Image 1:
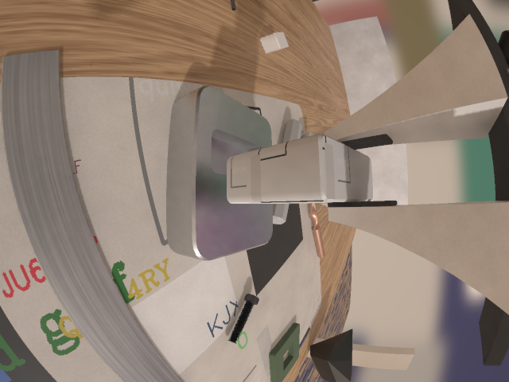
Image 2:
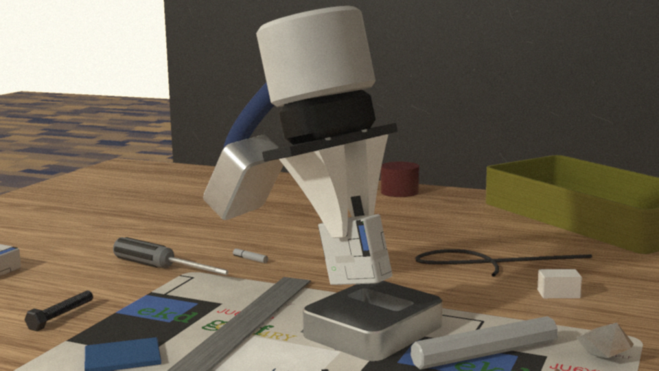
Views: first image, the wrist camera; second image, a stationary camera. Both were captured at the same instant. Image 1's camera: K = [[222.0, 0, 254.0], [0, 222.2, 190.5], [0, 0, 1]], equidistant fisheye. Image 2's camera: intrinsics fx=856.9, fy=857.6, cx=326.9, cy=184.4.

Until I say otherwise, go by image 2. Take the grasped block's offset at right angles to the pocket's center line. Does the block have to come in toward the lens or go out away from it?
out
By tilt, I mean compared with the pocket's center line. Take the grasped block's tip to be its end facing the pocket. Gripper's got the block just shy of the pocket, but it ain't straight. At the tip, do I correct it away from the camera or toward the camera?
Away
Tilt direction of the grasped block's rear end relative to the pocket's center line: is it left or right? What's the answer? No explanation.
left
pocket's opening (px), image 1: (241, 157)
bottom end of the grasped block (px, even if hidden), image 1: (265, 183)
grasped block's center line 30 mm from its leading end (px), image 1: (328, 176)
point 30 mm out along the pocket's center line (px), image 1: (300, 149)
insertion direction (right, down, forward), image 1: [-0.84, 0.04, 0.54]
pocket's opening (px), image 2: (379, 299)
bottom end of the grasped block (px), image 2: (361, 280)
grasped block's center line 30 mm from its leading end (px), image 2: (351, 233)
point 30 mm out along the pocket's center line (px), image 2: (380, 254)
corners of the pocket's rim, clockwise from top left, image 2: (345, 295), (363, 287), (415, 302), (397, 311)
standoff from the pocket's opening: 15.3 mm
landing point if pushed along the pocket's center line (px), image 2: (361, 303)
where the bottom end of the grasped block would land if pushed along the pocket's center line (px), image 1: (236, 184)
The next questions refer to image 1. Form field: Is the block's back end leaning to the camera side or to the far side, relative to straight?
The back end leans 15° to the camera side.
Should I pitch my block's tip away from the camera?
No.
